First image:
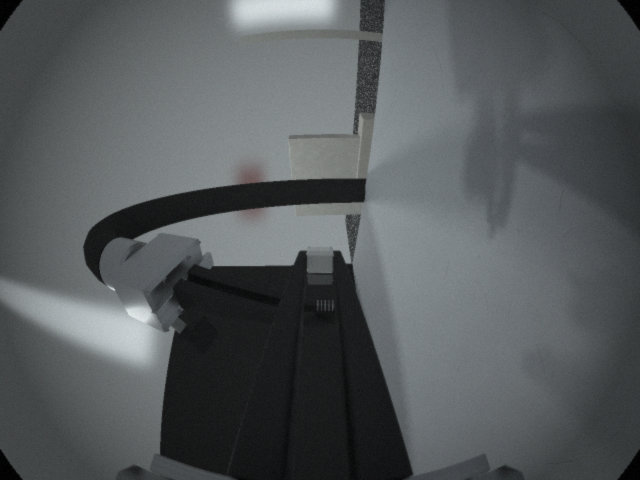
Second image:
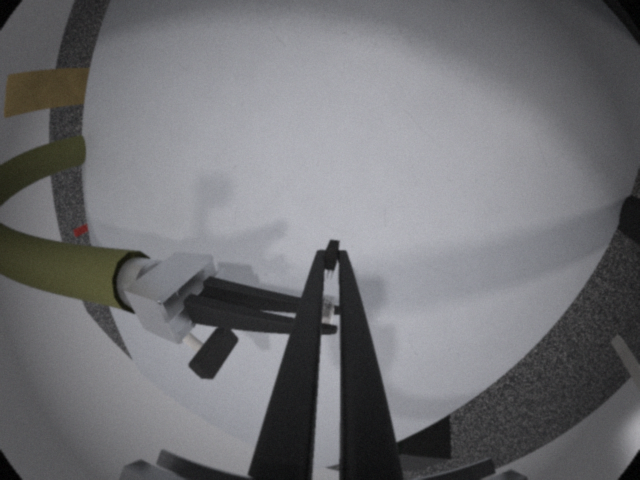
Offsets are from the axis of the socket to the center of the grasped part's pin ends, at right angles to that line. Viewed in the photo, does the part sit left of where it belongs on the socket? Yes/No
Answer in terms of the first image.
No
